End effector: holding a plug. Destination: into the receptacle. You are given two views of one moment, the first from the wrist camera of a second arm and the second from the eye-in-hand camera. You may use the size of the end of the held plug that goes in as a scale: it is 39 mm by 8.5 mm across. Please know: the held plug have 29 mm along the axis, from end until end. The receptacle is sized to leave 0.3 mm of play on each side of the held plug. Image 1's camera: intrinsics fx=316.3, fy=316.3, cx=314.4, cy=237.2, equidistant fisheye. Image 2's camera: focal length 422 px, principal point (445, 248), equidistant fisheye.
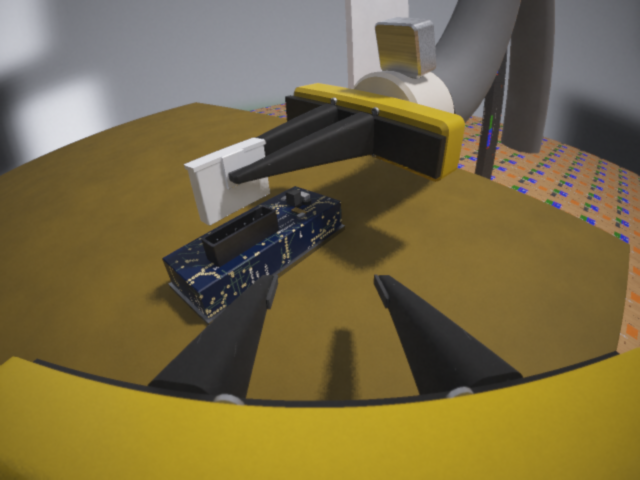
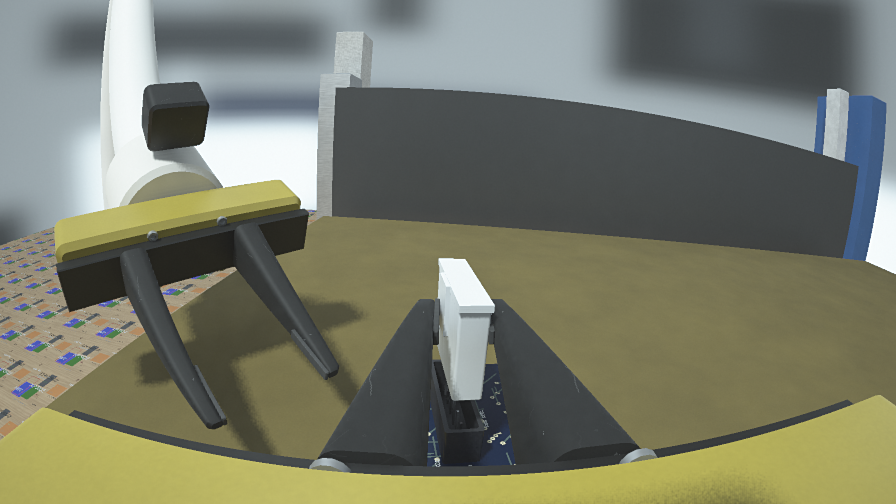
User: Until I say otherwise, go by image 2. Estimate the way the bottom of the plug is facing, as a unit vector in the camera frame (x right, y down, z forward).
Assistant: [-0.06, 0.96, 0.26]
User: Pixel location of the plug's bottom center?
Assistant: (455, 365)
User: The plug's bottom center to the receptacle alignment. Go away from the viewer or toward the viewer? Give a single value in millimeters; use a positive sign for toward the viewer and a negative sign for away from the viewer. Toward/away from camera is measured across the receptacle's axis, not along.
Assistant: 0
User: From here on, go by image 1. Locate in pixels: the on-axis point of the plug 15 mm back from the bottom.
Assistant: (231, 179)
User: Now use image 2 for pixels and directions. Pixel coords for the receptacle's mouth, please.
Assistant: (453, 391)
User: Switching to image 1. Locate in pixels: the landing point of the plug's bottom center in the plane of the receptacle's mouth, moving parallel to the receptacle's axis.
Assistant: (240, 223)
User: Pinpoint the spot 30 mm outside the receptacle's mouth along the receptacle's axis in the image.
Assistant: (229, 170)
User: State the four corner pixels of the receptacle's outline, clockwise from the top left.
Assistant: (204, 238), (262, 206), (273, 210), (213, 244)
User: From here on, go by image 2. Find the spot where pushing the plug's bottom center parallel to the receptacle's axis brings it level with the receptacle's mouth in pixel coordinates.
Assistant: (453, 391)
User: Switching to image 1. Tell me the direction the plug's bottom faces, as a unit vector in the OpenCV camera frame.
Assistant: [0.06, 0.83, 0.56]
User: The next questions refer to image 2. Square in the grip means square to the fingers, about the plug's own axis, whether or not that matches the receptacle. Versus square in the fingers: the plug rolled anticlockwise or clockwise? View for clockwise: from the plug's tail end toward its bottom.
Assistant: anticlockwise
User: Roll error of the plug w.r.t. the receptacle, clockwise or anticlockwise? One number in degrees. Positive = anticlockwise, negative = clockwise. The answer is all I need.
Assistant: 0
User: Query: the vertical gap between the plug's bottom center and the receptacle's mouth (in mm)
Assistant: 10 mm
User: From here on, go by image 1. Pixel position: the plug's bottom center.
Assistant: (236, 206)
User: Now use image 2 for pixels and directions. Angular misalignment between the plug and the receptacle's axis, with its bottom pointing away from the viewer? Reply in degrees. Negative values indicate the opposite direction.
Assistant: 0
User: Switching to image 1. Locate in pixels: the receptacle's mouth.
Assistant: (239, 223)
